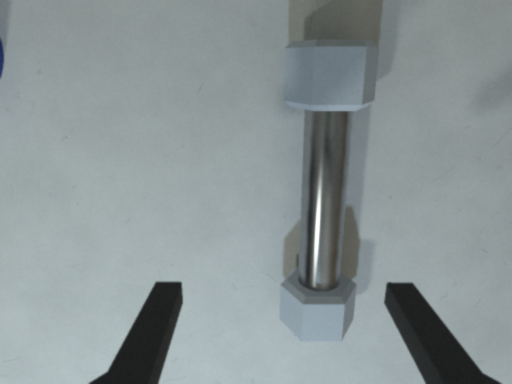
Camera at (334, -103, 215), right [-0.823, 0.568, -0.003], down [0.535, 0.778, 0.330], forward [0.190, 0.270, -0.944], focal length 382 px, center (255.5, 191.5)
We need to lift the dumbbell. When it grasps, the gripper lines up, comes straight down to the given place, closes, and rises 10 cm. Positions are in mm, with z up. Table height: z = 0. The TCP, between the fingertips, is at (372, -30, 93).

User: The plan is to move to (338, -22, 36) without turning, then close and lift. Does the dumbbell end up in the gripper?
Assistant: No

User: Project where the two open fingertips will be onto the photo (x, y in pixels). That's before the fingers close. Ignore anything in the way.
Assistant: (266, 204) and (416, 205)

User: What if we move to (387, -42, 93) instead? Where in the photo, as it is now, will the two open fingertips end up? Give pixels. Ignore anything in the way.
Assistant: (130, 288) and (334, 289)

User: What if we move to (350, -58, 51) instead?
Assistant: (201, 169) and (370, 169)

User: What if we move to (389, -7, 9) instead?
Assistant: (210, 252) and (334, 253)

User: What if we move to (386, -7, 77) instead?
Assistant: (198, 323) and (371, 323)

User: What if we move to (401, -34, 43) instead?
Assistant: (151, 257) and (299, 257)

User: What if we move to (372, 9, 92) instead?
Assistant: (244, 357) and (431, 358)

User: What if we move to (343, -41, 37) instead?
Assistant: (238, 180) and (392, 180)

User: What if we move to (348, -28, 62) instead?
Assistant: (242, 228) and (413, 229)
